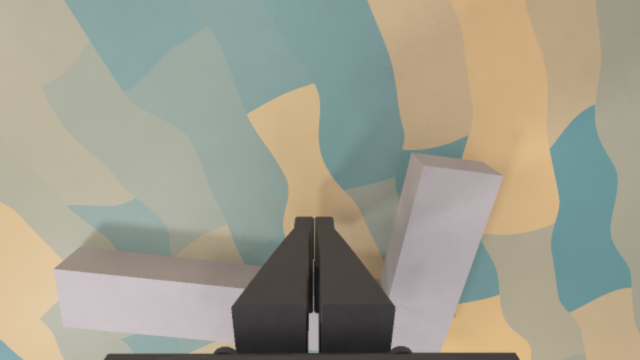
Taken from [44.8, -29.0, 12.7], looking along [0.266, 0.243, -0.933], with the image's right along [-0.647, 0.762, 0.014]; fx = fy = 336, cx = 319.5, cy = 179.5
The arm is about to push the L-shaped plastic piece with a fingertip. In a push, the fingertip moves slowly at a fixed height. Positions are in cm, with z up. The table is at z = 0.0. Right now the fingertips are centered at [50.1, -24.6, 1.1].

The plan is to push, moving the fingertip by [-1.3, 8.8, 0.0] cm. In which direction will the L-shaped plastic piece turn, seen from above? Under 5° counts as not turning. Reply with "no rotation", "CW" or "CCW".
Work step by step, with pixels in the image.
The push goes from [314, 237] to [483, 327].
In the image, it goes mostly right.
The center of mass is at [306, 287].
The push's line passes above the center of mass.
Pushing right, above the center of mass, turns it clockwise.
Answer: CW
